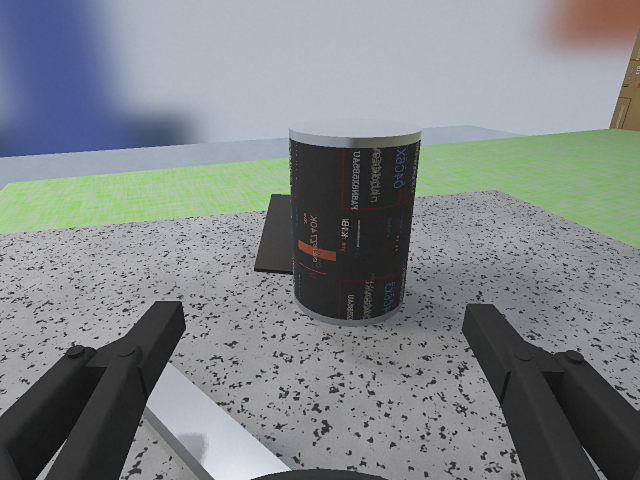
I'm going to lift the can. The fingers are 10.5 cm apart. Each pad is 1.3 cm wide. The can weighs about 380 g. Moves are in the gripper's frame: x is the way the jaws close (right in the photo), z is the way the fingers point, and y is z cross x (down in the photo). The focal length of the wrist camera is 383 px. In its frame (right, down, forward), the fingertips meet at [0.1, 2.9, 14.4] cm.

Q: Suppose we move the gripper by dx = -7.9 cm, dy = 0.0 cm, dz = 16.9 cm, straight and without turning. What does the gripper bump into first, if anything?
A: The can

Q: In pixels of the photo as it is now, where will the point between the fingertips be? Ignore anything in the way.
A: [222, 187]

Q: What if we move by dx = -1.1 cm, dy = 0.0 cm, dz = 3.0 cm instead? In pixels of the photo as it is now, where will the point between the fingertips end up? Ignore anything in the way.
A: [300, 276]

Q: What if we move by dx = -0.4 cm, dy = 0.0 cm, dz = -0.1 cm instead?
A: [313, 318]

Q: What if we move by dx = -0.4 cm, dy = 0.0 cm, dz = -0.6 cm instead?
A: [312, 325]

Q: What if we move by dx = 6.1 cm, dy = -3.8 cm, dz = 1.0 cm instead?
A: [496, 213]
